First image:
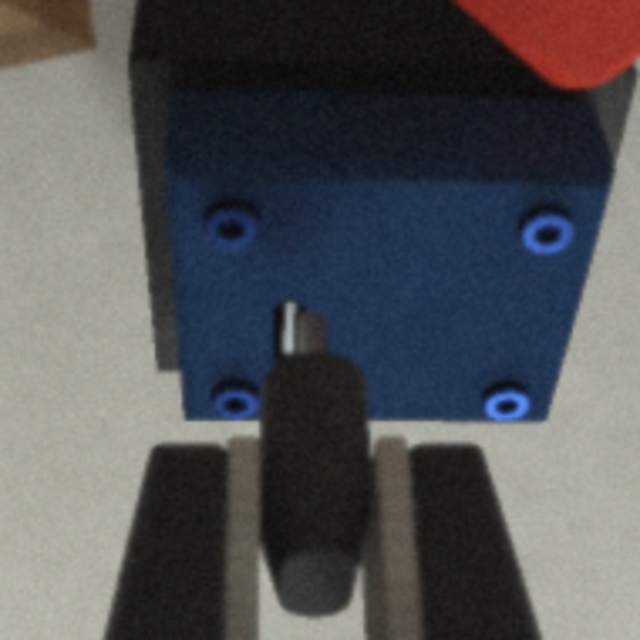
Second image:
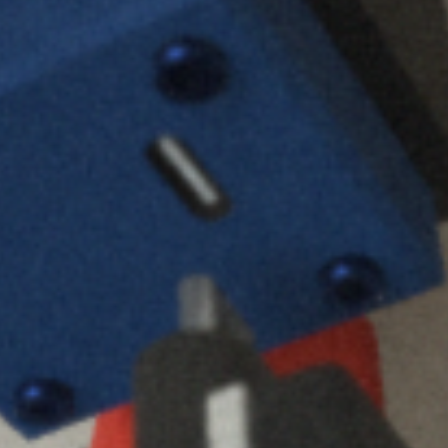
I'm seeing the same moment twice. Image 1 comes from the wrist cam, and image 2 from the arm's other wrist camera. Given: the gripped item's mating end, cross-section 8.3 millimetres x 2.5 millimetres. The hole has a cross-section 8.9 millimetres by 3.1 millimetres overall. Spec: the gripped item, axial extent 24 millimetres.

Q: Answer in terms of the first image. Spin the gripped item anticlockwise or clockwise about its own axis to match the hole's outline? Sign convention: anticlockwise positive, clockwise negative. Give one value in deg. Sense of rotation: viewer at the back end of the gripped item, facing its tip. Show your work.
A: Across its tip, its midline runs from [294, 342] to [323, 343]
Matched to the hole, that would run from [294, 342] to [323, 342]
So it's rolled about 2° clockwise
=> 2
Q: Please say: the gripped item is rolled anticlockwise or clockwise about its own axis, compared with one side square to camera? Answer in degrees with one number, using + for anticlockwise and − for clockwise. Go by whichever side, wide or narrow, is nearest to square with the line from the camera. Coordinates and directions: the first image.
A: -5
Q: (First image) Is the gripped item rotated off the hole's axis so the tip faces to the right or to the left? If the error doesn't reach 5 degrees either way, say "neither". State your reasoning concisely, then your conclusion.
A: Tip at [309, 342]
20 mm back along its center line: [315, 537]
If it were straight, that would be at [315, 537]
The difference has a component of 0.0 px to the left
At about 13.07 px/mm, that's 0.0 / 13.07 = 0.0 mm
Its back end leans asin(0.0 / 20) = 0° that way
=> neither
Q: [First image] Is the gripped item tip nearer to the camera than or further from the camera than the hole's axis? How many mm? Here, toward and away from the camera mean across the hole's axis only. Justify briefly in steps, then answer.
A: The first image: tip at [309, 342], hole at [289, 334]
The second image: tip at [217, 311], hole at [189, 179]
Let g be the gap along the axis, d the offset away from the first image's camera, and s the offset to the right in the first image
s ≈ 1.7 mm
In the first image it looks 0.8 mm out along the axis: 0.74 g + 0.68 d - 0.01 s = 0.8
In the second image it looks 9.0 mm out along the axis: 0.69 g - 0.61 d + 0.38 s = 9.0
Solving: g = 6.7 mm, d = -6.1 mm
=> nearer, 6.1 mm
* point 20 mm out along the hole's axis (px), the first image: [293, 510]
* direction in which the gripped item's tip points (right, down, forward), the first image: [0.00, -0.83, 0.56]
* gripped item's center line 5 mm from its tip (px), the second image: [219, 367]
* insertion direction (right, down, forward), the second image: [0.00, -0.83, 0.56]
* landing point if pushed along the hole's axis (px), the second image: [214, 240]
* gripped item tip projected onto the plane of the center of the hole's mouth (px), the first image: [307, 288]
